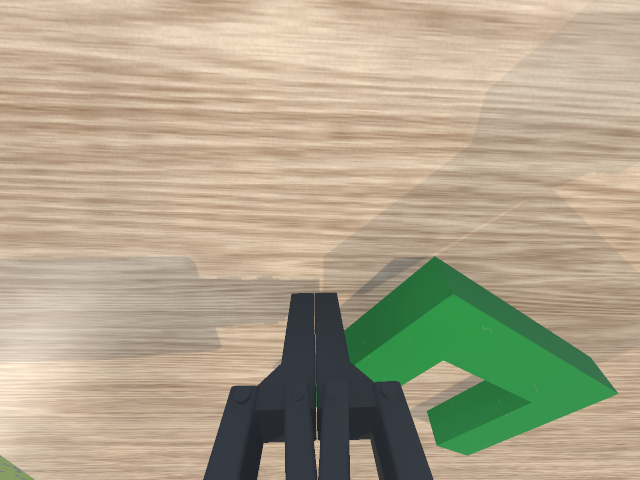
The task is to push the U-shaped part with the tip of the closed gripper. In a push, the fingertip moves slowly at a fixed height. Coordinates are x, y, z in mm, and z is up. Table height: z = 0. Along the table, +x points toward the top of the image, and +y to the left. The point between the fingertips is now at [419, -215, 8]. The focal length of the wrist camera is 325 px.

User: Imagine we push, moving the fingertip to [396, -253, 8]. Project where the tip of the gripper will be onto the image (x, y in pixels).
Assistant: [400, 345]

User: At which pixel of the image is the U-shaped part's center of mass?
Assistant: [468, 371]

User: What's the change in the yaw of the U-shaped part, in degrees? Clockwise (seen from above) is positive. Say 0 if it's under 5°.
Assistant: 0

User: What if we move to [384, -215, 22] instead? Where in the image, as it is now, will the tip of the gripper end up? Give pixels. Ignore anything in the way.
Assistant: [315, 391]
